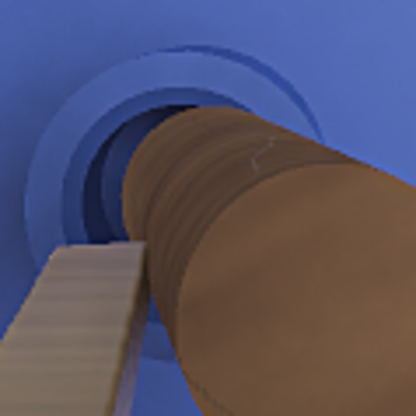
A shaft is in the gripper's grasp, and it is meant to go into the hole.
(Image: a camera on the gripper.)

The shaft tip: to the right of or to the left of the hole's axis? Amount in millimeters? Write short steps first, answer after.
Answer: Tip at [214, 198], hole at [179, 205]
Gap along the axis ≈ 5.0 mm
Pushed straight in, it lands at [216, 192]
Its miss has a component of 37.3 px to the right
Scale that way ≈ 9.76 px/mm
Offset = 37.3 / 9.76 = 3.8 mm
Answer: 3.8 mm right

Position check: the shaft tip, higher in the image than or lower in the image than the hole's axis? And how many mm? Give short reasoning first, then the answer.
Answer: Tip at [214, 198], hole at [179, 205]
Gap along the axis ≈ 5.0 mm
Pushed straight in, it lands at [216, 192]
Its miss has a component of 13.2 px toward the top of the picture
Scale that way ≈ 9.81 px/mm
Offset = 13.2 / 9.81 = 1.3 mm
Answer: 1.3 mm higher

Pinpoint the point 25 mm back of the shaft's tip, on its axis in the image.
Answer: [244, 230]

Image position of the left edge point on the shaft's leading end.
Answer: [121, 200]
